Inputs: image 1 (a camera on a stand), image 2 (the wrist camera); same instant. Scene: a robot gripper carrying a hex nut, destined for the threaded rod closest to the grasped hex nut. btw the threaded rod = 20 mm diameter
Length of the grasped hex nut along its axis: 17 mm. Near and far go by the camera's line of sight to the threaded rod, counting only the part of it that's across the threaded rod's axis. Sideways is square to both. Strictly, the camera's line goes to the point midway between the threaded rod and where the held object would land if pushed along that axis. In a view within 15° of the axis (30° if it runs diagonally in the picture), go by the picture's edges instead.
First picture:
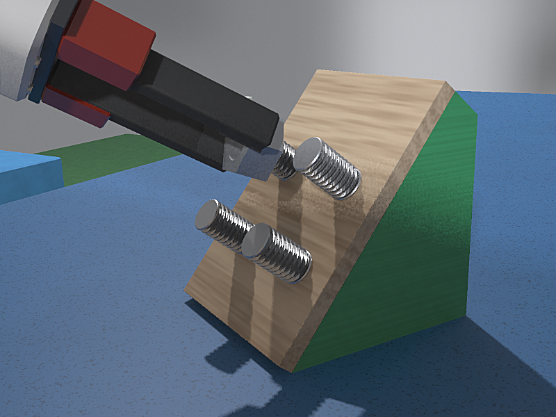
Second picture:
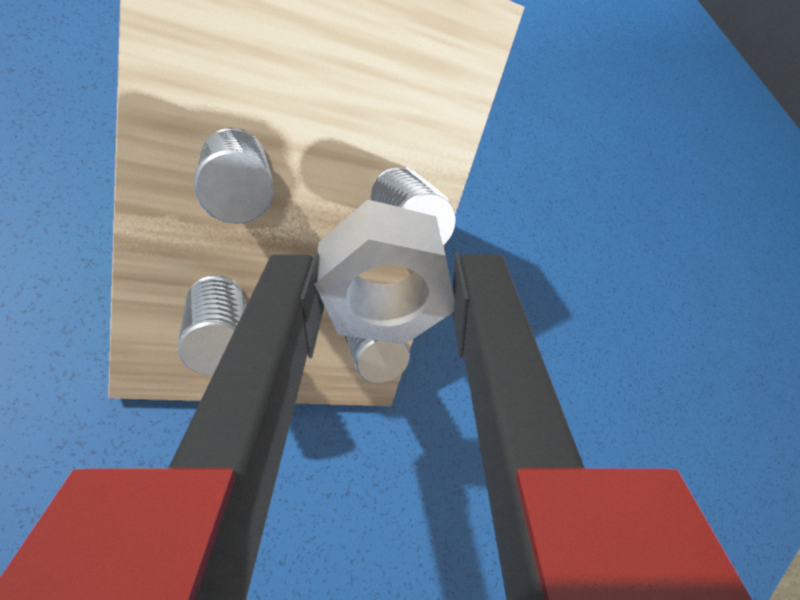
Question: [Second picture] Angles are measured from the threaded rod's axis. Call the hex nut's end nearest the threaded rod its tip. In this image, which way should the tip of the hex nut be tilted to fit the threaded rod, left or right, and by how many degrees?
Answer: Left, 12 degrees

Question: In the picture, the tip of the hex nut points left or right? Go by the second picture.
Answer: right

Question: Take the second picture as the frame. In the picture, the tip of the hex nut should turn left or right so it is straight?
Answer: left

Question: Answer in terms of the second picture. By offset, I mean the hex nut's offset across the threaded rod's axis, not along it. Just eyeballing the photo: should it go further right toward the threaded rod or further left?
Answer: It should go further right.

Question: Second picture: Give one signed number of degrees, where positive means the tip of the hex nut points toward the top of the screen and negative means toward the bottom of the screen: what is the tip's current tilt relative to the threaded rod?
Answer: 13

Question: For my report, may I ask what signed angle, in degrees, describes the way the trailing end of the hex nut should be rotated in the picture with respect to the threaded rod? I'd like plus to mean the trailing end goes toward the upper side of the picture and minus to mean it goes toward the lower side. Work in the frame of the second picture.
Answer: +13°

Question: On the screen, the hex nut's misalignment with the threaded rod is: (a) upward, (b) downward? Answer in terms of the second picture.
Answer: (b) downward

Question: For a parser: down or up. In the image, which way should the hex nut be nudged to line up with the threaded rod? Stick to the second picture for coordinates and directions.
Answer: up
